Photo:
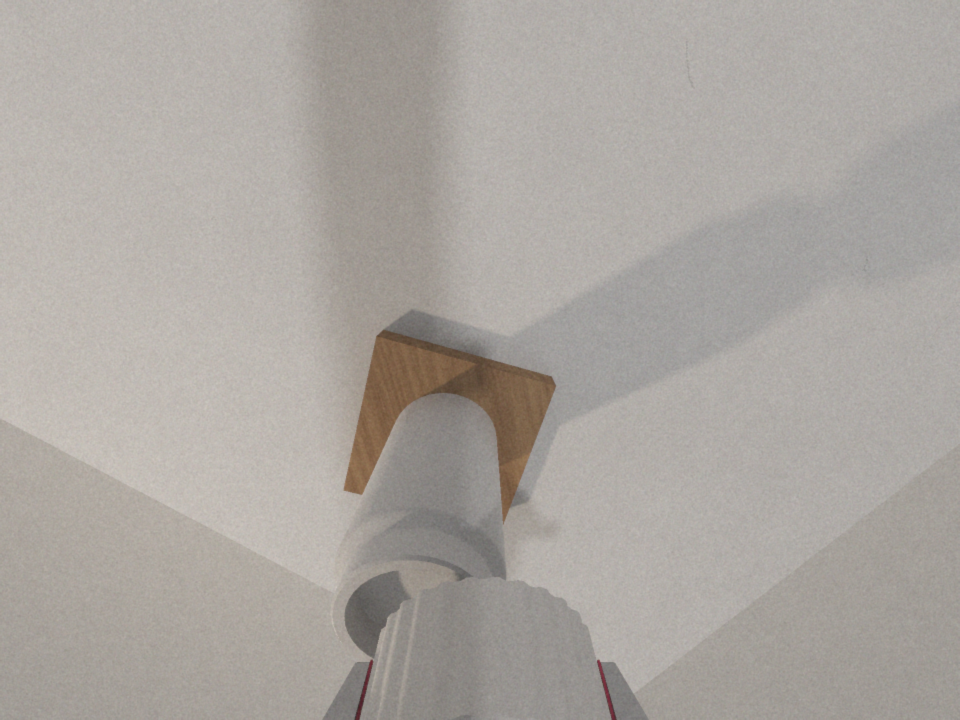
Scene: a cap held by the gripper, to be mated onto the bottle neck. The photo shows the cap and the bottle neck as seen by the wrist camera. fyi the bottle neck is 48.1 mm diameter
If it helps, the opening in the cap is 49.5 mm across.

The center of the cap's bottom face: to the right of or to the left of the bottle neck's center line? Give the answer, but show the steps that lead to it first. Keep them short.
Leading end at x=485, y=652, bottle neck at x=412, y=622
Gap along the axis ≈ 12.2 mm
Pushed straight on, it lands at x=484, y=607
Its miss has a component of 70.6 px to the right
Scale that way ≈ 3.47 px/mm
Offset = 70.6 / 3.47 = 20.3 mm
Final answer: Right

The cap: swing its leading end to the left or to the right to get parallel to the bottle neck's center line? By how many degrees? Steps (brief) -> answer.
Leading end at x=485, y=652
10 mm back along its center line: x=485, y=700
If it were straight, that would be at x=485, y=699
The difference has a component of 0.2 px to the right
At about 4.33 px/mm, that's 0.2 / 4.33 = 0.0 mm
Its back end leans asin(0.0 / 10) = 0° that way
Final answer: 0 degrees

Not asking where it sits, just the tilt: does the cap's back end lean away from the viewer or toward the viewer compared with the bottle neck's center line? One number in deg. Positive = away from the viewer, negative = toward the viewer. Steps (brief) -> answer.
If it were straight, the cap would be seen about 56° from end-on
It's seen about 60° from end-on
Its back end leans 60 - 56 = 4° away from the viewer, so its leading end points toward the viewer
Final answer: 4

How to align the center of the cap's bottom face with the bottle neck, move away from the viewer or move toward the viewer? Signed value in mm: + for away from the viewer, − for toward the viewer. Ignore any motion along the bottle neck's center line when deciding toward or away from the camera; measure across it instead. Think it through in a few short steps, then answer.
Leading end at x=485, y=652, bottle neck at x=412, y=622
Gap along the axis ≈ 12.2 mm
Pushed straight on, it lands at x=484, y=607
Its miss has a component of 19.6 px toward the viewer
Scale that way ≈ 2.56 px/mm
Offset = 19.6 / 2.56 = 7.7 mm
Final answer: 7.7

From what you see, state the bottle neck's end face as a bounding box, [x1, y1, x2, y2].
[332, 560, 491, 676]

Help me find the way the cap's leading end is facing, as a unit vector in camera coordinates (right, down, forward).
[0.00, -0.36, 0.93]

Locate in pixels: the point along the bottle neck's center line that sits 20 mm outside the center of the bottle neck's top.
x=397, y=704

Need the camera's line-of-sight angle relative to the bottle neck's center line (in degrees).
54 degrees

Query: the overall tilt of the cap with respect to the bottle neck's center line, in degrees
3 degrees
